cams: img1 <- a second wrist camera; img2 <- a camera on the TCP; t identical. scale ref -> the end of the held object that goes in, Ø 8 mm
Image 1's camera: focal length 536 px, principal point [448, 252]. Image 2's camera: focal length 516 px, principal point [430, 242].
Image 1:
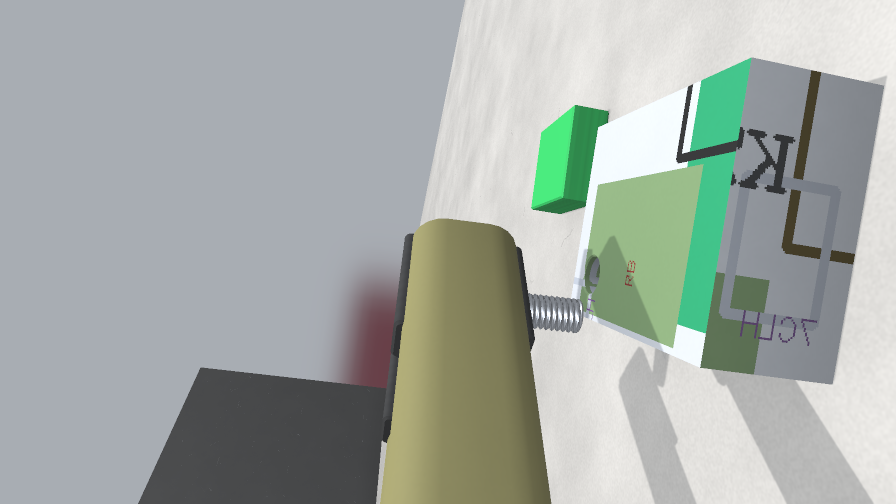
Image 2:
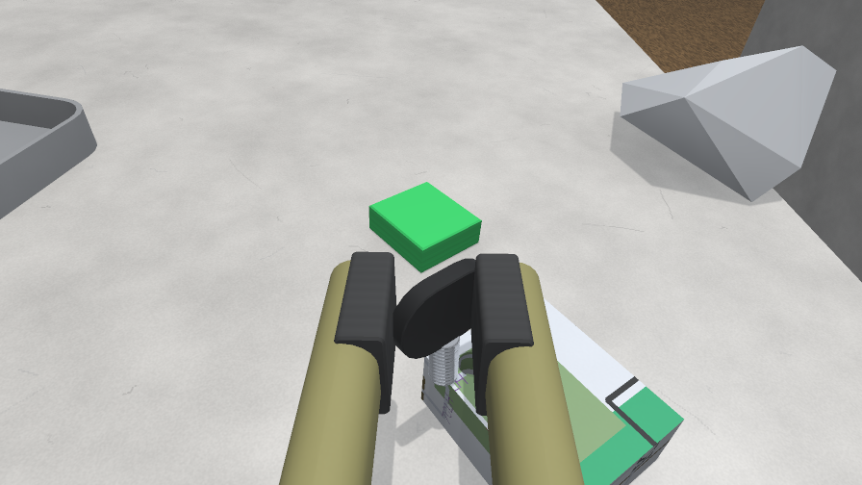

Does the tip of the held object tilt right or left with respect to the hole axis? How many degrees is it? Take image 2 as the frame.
Right, 3°
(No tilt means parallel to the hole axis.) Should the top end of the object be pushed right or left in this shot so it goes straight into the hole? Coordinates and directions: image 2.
Right.
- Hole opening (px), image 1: [591, 274]
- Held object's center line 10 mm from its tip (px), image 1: [534, 311]
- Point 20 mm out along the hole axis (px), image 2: [481, 314]
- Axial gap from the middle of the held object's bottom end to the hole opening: 1 mm
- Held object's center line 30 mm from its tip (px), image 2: [445, 294]
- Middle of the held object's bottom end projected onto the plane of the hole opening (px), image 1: [582, 316]
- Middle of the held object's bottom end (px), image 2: [443, 374]
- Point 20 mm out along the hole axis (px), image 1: [504, 261]
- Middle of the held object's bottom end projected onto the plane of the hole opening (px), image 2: [442, 377]
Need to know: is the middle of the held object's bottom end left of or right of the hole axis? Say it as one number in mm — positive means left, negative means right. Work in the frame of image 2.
8
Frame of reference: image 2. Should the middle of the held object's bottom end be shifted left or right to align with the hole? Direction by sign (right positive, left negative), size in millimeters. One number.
8
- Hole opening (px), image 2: [473, 363]
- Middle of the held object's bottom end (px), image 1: [578, 316]
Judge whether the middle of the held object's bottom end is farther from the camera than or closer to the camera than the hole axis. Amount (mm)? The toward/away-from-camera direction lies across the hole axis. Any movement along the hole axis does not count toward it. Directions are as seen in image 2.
Closer, 6 mm
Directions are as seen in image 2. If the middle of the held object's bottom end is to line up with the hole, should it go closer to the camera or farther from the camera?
Farther
